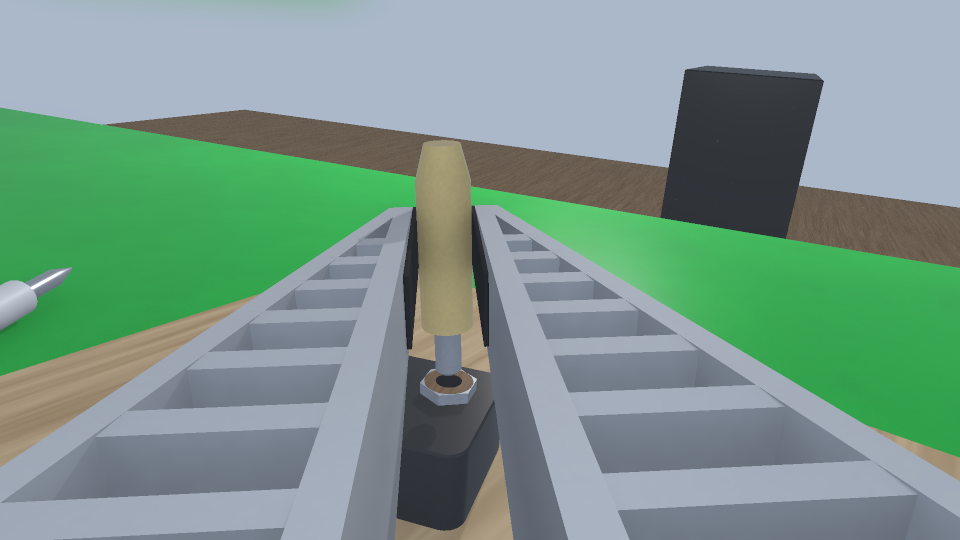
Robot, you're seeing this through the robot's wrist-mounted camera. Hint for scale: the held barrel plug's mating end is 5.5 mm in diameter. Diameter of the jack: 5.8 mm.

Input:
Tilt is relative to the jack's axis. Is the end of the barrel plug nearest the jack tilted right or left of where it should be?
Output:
right

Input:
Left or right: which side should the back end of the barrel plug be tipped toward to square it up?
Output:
Right

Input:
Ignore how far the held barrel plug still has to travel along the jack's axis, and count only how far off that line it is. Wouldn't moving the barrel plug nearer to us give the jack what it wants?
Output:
No
